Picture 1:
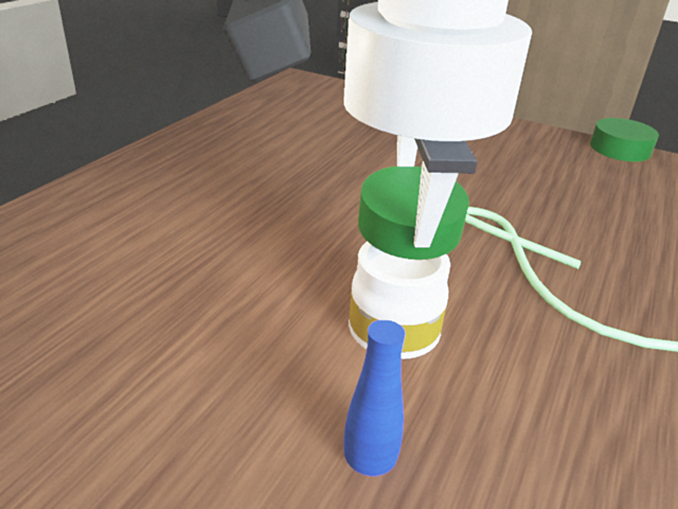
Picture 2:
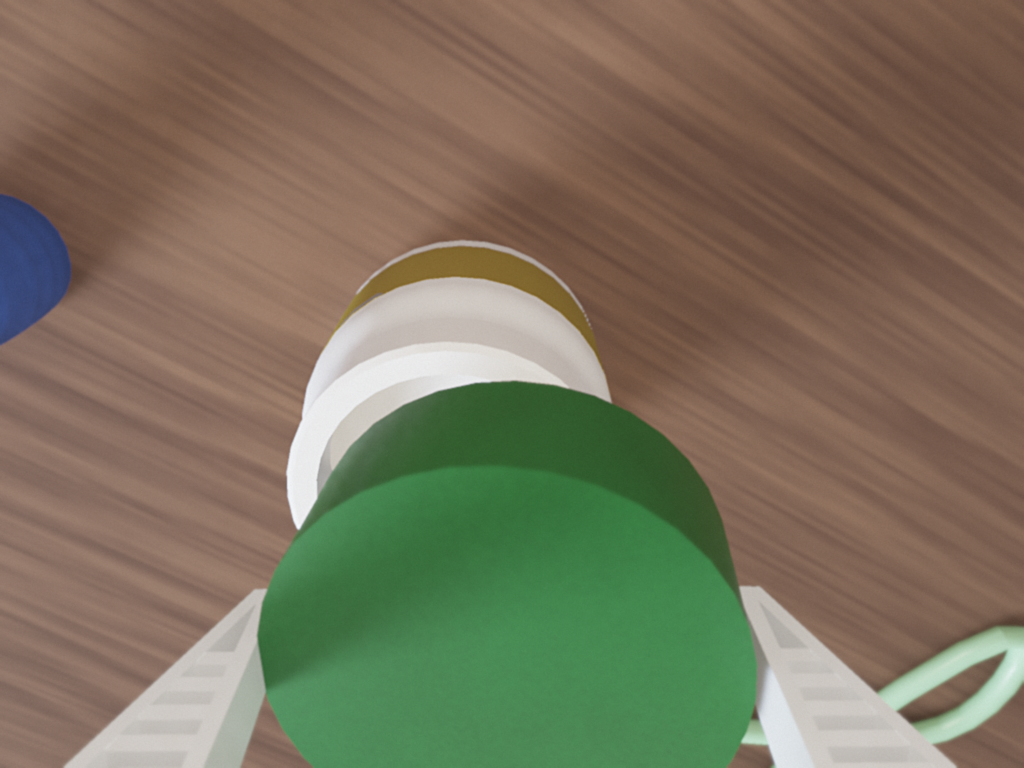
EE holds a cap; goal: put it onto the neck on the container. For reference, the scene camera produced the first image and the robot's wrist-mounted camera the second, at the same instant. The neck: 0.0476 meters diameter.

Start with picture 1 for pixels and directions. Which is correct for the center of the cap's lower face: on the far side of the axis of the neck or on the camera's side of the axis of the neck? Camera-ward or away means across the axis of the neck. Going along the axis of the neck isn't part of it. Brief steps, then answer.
Picture 1: leading end at (409, 226), neck at (404, 257)
Picture 2: leading end at (516, 567), neck at (451, 498)
Let g be the gap along the axis, d the offset away from picture 1's camera, and s the offset to the right in picture 1
s ≈ 0.4 mm
In picture 1 it looks 16.1 mm out along the axis: 0.83 g + 0.56 d = 16.1
In picture 2 it looks 9.5 mm across the axis (right is positive): 0.99 d - 0.11 s = 9.5
Solving: g = 12.9 mm, d = 9.6 mm
=> far side
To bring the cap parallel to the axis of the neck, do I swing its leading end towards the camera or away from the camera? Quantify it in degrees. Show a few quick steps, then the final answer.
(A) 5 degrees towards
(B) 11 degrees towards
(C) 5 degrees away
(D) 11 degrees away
Leading end at (409, 226)
20 mm back along its center line: (414, 195)
If it were straight, that would be at (414, 193)
The difference has a component of 1.8 px towards the camera
At about 0.94 px/mm, that's 1.8 / 0.94 = 1.9 mm
Its rear end leans asin(1.9 / 20) = 5° that way, so its leading end points away from the camera
=> A
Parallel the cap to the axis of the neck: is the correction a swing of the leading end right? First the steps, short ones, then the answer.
Leading end at (409, 226)
20 mm back along its center line: (414, 195)
If it were straight, that would be at (414, 193)
The difference has a component of 1.1 px right
At about 2.0 px/mm, that's 1.1 / 2.0 = 0.6 mm
Its rear end leans asin(0.6 / 20) = 2° that way, so its leading end points left
=> yes
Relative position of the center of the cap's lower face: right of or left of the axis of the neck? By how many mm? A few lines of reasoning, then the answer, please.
Leading end at (409, 226), neck at (404, 257)
Gap along the axis ≈ 12.9 mm
Pushed straight on, it lands at (406, 247)
Its miss has a component of 0.8 px right
Scale that way ≈ 1.9 px/mm
Offset = 0.8 / 1.9 = 0.4 mm
=> 0.4 mm right
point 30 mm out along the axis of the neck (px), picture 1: (411, 207)
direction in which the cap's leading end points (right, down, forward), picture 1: [-0.06, 0.77, 0.64]
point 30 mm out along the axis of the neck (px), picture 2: (435, 643)
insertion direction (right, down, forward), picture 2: [-0.01, -0.41, 0.91]
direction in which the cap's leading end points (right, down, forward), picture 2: [0.09, -0.41, 0.91]
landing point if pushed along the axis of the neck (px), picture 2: (515, 513)
